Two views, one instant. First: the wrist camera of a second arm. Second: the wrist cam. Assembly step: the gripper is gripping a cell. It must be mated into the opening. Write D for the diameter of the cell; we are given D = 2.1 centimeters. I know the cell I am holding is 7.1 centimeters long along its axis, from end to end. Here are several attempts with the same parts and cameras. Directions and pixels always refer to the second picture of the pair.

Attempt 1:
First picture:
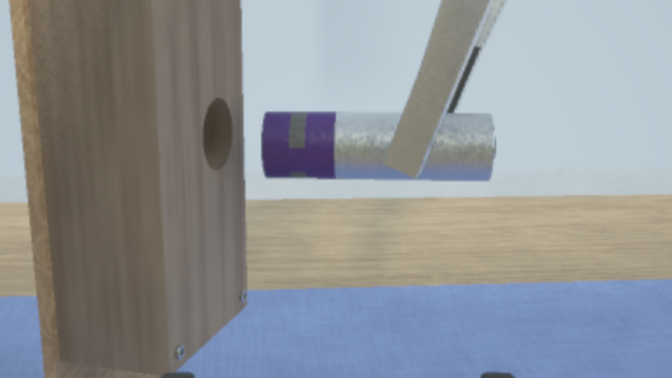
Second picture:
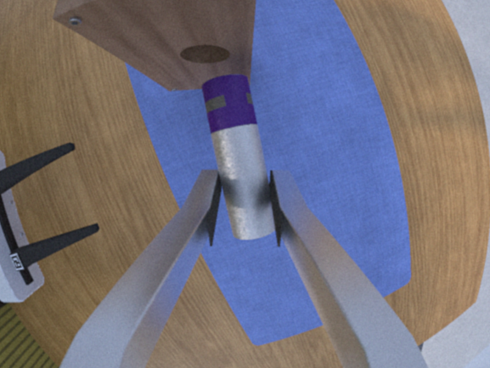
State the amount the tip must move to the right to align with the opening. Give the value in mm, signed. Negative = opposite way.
-9.1

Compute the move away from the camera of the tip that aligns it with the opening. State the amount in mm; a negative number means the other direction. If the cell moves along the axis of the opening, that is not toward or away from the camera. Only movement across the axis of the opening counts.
-2.7

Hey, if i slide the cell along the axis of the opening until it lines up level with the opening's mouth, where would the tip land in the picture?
[225, 57]

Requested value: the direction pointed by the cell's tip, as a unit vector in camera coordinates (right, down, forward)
[-0.20, -0.96, -0.18]

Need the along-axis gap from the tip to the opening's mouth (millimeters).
12.3 mm

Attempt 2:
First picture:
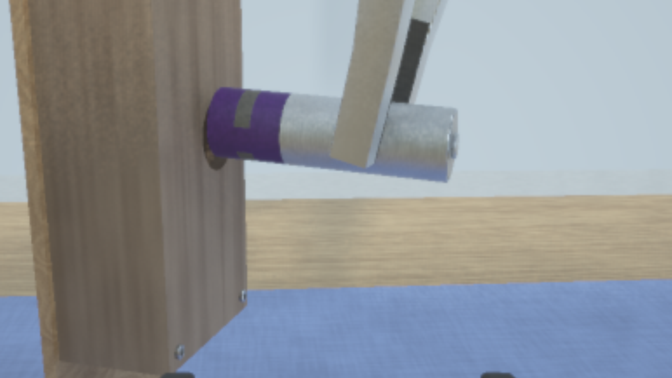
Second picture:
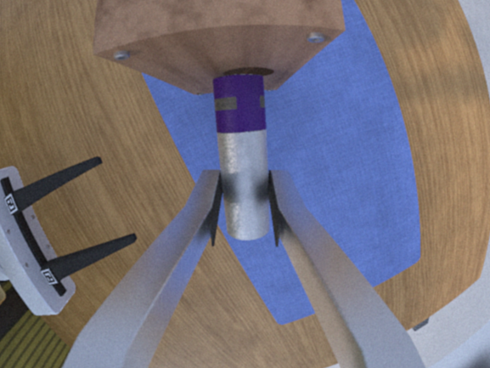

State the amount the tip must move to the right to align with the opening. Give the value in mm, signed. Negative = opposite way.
4.6

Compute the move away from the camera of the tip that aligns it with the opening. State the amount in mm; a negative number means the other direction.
4.6

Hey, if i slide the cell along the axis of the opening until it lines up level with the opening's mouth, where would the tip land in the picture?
[237, 71]

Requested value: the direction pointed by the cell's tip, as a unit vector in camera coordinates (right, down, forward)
[-0.06, -0.93, -0.35]

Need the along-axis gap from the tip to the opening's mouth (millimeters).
2.8 mm

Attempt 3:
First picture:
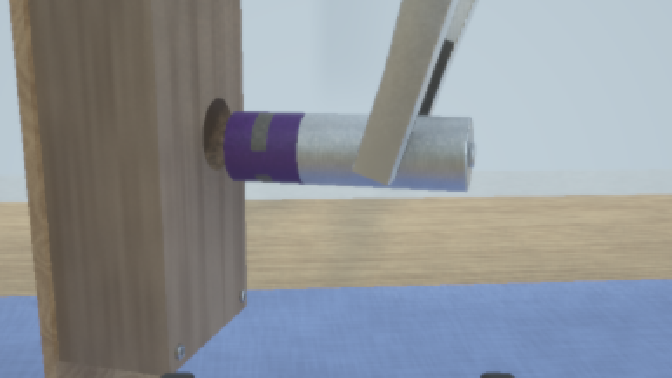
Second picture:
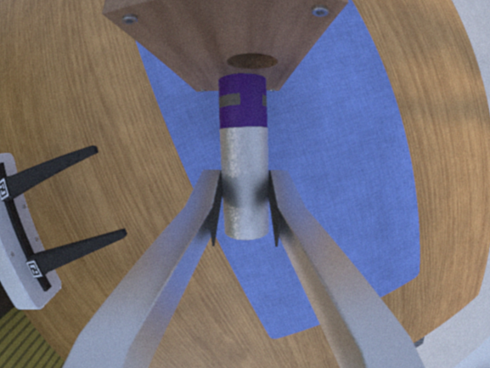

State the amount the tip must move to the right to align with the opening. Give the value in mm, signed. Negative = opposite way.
4.4

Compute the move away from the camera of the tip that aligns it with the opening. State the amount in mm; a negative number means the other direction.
-2.5

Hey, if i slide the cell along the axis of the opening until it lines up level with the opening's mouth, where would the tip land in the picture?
[242, 63]

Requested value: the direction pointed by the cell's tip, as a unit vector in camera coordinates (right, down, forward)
[-0.03, -0.98, -0.21]

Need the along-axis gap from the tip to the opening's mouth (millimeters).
7.5 mm
